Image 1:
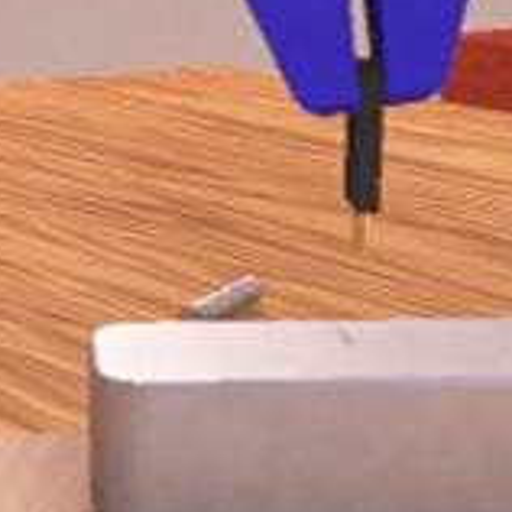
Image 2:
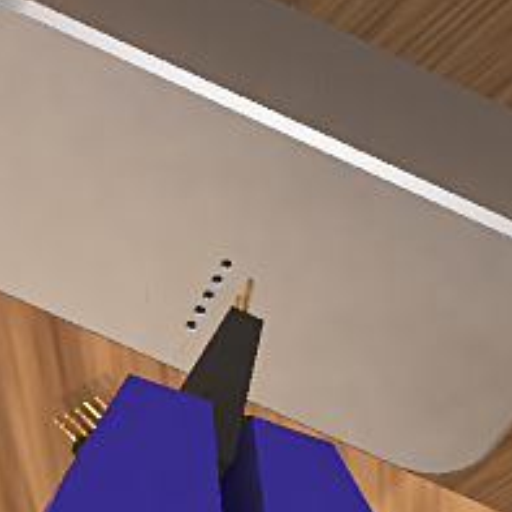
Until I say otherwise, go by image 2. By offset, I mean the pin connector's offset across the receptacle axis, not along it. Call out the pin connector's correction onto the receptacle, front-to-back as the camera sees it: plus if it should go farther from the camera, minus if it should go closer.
+11 mm

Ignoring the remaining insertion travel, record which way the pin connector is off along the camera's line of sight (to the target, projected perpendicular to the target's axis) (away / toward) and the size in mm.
Toward, 11 mm

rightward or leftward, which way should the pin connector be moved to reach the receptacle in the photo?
leftward
